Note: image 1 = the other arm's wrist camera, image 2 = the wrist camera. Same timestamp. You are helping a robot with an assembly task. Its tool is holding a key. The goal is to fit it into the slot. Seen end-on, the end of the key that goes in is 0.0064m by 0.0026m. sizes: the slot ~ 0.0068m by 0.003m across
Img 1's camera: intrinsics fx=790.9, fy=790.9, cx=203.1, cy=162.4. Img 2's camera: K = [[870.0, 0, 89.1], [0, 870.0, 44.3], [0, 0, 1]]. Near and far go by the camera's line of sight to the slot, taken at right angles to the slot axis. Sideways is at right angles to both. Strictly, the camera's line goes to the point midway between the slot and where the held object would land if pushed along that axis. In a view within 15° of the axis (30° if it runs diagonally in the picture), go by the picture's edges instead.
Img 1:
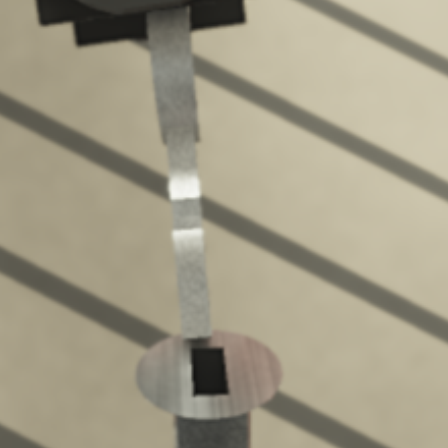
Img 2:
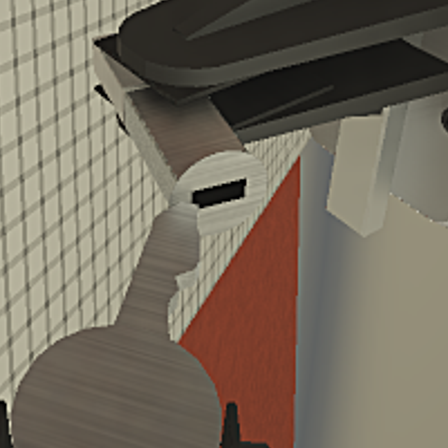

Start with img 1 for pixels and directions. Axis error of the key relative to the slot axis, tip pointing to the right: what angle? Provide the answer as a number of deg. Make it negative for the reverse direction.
3
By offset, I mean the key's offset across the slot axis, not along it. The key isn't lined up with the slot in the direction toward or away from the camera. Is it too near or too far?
Too far
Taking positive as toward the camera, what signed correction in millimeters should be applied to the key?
+4 mm
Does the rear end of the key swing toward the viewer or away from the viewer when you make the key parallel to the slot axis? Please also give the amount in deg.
36° toward
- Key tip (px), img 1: (197,338)
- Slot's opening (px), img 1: (208,371)
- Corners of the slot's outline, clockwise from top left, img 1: (190,348), (223,347), (229,395), (192,397)
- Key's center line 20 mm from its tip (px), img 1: (179,124)
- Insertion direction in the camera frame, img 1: [0.02, 0.94, 0.35]
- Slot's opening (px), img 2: (218,194)
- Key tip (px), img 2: (189,211)
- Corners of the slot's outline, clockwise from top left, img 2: (191,191), (246,177), (245,197), (191,210)
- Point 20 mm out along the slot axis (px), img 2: (301,323)
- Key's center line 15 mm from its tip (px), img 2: (154,313)
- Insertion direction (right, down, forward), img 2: [-0.28, -0.49, 0.83]
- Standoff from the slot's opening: 0.001 m
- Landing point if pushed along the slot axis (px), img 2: (187,207)
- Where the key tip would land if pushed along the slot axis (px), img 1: (197,345)
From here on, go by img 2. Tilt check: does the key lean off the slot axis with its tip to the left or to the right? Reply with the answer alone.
Right
